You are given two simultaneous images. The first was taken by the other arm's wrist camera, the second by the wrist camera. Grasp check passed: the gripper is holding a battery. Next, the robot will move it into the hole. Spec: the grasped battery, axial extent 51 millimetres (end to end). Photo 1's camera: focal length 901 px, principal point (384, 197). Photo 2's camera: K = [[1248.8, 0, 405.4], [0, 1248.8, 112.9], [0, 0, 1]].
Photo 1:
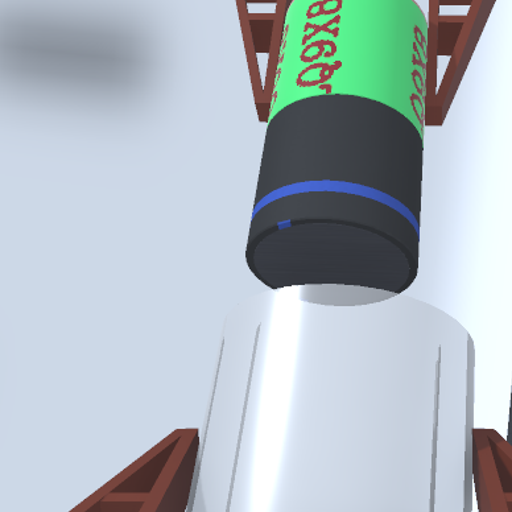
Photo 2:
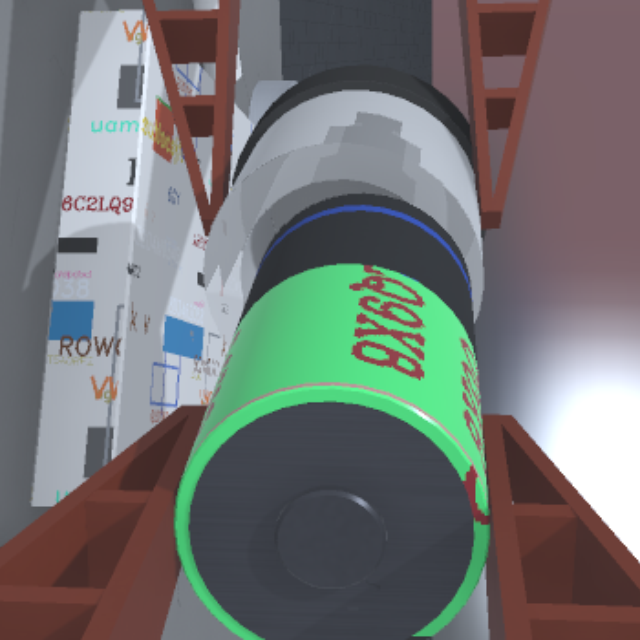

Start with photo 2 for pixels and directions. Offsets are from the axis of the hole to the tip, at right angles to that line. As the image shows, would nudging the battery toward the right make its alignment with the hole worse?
Yes
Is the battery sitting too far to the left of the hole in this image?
No
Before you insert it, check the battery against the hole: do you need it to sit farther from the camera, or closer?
Farther
